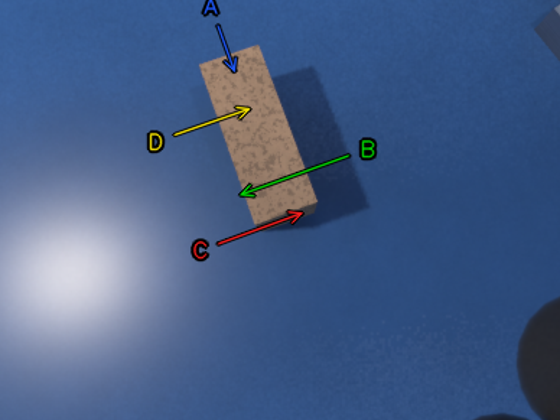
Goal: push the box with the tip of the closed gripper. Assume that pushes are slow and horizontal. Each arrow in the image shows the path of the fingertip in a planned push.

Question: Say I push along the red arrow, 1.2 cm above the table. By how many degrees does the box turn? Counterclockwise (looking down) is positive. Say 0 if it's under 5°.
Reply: 31
